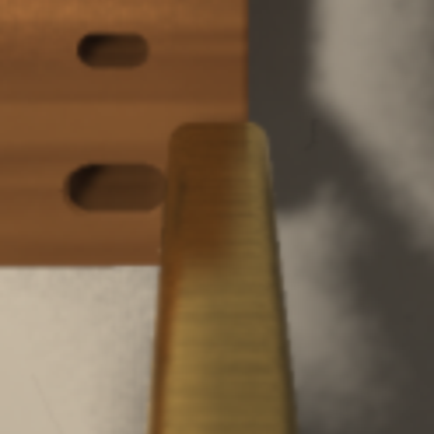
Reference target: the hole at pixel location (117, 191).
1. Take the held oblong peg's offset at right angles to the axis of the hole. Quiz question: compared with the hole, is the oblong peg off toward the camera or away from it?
Toward it
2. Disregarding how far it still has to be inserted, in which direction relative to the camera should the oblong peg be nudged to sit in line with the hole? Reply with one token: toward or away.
away
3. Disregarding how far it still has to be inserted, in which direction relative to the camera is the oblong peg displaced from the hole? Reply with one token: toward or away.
toward
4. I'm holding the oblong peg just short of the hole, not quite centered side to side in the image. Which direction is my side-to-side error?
Rightward.
